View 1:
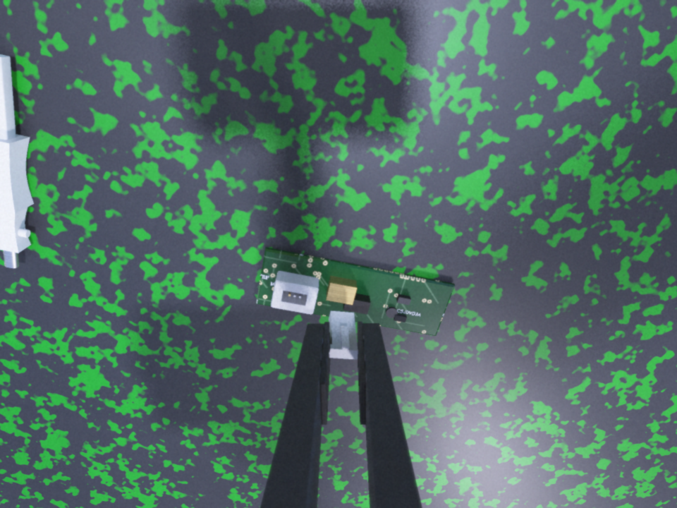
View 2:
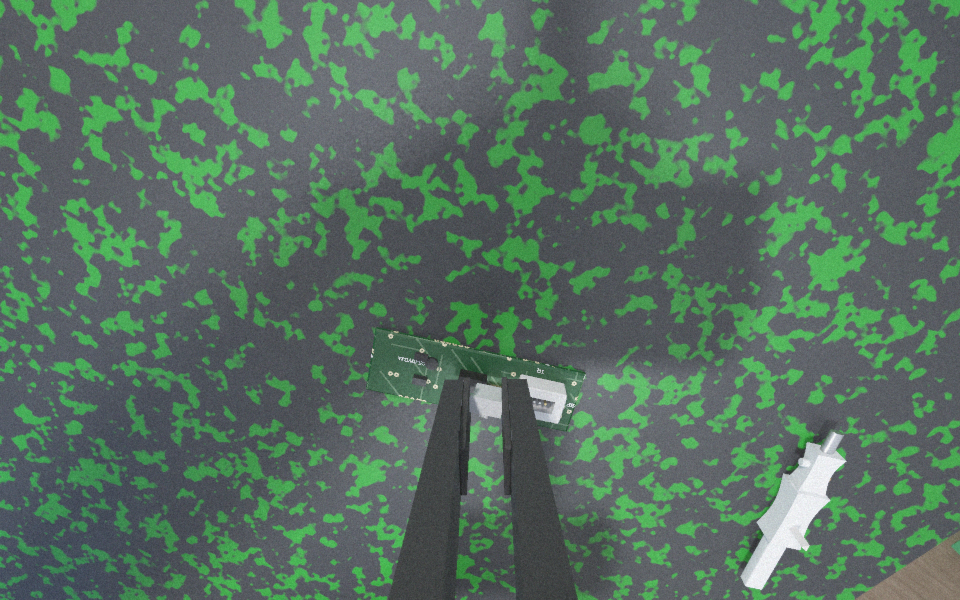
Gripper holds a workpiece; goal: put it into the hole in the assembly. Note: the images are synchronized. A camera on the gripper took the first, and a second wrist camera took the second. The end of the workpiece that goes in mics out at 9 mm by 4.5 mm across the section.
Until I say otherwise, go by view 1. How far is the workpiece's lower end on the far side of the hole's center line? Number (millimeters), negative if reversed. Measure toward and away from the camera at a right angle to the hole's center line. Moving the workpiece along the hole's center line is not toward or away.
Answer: 5
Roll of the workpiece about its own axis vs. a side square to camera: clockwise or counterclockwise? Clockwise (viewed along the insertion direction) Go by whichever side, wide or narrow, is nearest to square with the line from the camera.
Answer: clockwise
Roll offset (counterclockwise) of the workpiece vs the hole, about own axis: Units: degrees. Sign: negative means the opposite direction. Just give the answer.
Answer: 3
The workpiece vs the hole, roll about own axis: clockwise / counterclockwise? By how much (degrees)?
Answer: counterclockwise, 3°
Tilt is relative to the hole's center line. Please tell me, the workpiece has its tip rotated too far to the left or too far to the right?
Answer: Too far to the left.
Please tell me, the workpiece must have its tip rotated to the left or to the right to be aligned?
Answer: To the right.
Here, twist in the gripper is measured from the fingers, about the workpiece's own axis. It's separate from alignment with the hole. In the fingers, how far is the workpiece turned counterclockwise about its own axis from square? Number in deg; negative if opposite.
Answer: -11
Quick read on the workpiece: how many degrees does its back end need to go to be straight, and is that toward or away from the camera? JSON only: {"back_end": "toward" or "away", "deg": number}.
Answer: {"back_end": "toward", "deg": 15}
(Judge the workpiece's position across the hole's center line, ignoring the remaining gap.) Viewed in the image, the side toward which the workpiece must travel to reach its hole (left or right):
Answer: Left
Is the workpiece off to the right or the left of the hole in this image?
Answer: The right
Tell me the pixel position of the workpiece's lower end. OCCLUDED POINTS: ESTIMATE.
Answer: [341, 315]
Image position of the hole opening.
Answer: [294, 298]
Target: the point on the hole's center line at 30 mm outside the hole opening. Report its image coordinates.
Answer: [286, 346]
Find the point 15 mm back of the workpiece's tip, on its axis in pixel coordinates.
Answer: [343, 347]
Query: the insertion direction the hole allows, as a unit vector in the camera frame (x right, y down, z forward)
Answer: [-0.01, -0.43, 0.90]
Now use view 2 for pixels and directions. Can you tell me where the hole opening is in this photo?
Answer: [540, 405]
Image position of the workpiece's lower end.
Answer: [488, 391]
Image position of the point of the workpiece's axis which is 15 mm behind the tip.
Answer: [485, 404]
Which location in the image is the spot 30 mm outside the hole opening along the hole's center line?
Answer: [547, 461]
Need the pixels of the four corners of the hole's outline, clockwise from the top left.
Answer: [528, 396], [555, 402], [551, 414], [525, 408]
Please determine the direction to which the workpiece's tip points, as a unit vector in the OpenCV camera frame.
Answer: [0.08, -0.08, 0.99]
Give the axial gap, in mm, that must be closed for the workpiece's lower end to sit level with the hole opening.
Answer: 2 mm
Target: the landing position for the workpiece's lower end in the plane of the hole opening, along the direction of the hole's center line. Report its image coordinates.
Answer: [489, 388]
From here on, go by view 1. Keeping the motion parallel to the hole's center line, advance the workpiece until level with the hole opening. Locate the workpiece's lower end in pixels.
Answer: [341, 312]
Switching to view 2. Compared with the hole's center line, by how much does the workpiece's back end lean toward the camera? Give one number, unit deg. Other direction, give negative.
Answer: 16
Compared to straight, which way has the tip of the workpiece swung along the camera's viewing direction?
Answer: Away from the camera
